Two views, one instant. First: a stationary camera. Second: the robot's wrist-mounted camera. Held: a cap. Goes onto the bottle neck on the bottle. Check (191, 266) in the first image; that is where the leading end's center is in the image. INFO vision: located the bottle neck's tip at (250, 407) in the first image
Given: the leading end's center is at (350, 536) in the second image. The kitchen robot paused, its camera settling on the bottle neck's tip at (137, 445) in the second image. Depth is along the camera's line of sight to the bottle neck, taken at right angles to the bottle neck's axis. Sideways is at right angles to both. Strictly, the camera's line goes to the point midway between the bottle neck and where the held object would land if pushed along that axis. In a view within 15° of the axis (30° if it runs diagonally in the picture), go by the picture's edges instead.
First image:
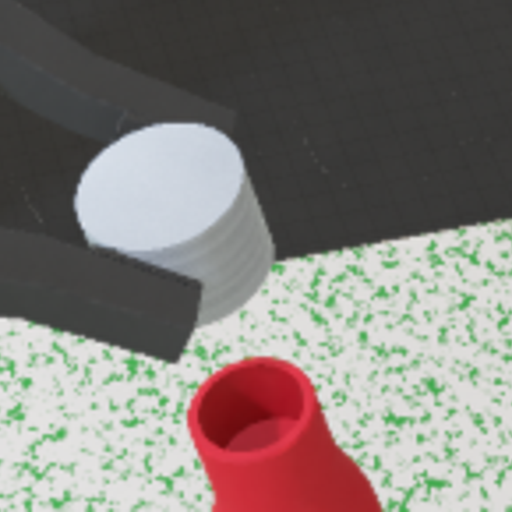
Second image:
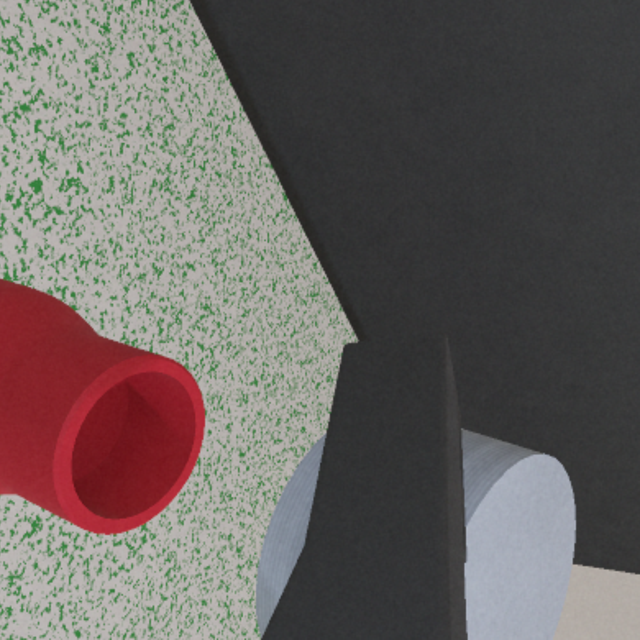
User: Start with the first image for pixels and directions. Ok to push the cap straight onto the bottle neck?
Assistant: Yes. It's lined up and straight, so slide it straight on.
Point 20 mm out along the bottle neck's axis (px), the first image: (221, 334)
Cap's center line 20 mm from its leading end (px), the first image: (159, 187)
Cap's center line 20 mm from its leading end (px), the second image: (504, 600)
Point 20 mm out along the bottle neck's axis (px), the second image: (241, 487)
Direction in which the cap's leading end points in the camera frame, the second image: [-0.82, -0.15, 0.55]
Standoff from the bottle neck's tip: 37.9 mm
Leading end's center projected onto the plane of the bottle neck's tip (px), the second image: (134, 447)
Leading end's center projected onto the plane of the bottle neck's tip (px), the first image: (248, 407)
